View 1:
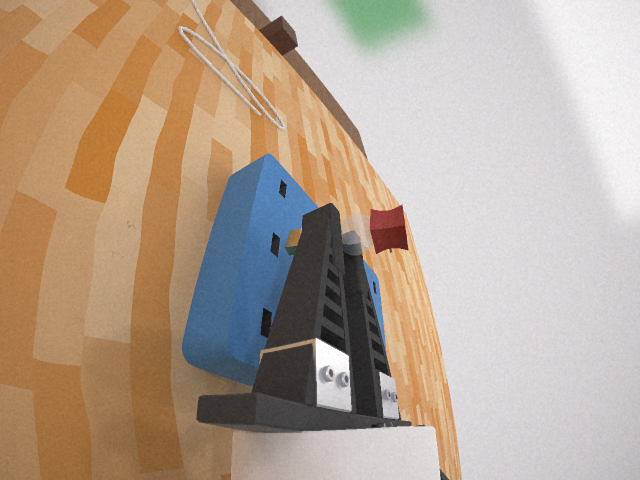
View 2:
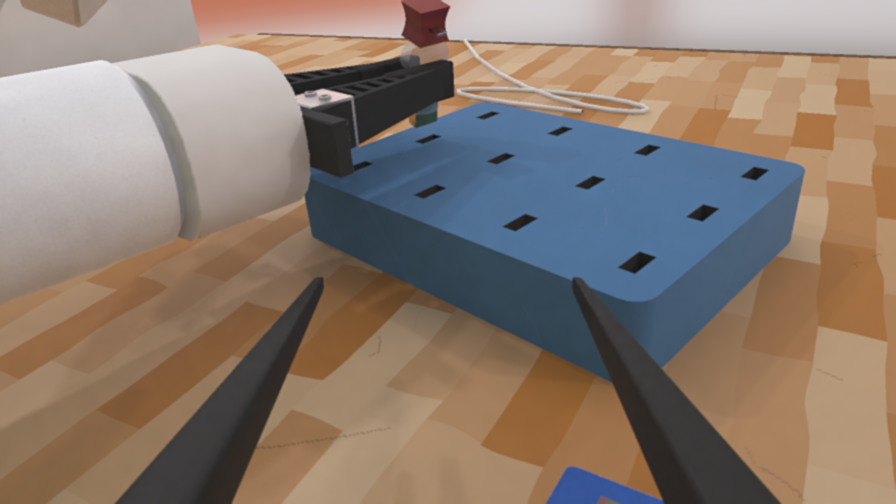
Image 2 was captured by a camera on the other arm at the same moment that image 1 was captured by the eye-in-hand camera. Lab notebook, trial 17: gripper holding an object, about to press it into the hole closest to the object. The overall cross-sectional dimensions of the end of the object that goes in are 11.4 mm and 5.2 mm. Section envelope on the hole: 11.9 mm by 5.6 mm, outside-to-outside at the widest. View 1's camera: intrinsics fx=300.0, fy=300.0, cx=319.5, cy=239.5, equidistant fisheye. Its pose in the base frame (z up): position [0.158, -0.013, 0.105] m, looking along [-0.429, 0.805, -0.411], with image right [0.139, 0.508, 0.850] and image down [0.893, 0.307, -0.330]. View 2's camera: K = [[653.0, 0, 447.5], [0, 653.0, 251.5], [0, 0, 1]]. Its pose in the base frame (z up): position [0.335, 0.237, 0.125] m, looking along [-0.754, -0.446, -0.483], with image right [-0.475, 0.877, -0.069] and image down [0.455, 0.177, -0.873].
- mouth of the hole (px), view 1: (275, 244)
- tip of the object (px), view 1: (289, 242)
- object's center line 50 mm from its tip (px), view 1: (400, 227)
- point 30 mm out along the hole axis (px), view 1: (330, 222)
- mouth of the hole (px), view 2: (428, 139)
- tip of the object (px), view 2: (423, 122)
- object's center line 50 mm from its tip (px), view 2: (425, 9)
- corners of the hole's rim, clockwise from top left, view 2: (414, 141), (433, 134), (442, 136), (422, 144)
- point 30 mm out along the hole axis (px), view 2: (422, 71)
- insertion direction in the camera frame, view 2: [0.07, 0.87, 0.48]
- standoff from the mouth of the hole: 8 mm
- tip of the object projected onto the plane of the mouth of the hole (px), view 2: (424, 140)
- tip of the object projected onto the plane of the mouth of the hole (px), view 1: (274, 248)
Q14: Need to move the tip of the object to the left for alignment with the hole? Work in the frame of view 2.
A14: no
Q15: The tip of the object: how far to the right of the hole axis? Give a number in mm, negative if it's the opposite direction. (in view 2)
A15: -2
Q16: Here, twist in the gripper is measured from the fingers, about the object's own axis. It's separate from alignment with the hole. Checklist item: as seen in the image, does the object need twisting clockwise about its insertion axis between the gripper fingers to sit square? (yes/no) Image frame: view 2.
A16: No
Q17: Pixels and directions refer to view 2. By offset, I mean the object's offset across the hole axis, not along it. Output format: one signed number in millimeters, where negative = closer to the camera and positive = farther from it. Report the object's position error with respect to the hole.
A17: -2
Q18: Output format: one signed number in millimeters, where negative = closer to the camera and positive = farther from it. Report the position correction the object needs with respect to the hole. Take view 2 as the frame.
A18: 2
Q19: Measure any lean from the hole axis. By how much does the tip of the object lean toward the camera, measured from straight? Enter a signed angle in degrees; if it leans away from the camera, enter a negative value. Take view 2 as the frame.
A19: -14°
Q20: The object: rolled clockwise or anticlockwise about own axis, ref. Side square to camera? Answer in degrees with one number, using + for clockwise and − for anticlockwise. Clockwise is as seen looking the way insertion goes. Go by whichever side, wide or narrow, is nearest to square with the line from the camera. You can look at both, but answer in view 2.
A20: -35
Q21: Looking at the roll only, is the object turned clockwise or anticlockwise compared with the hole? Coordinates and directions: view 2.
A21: clockwise
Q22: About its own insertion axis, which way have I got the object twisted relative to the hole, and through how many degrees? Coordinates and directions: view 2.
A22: Clockwise, through 10 degrees.
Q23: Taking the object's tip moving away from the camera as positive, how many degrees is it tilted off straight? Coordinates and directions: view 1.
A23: -6°
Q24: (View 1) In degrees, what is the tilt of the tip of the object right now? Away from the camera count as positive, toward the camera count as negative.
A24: -6°
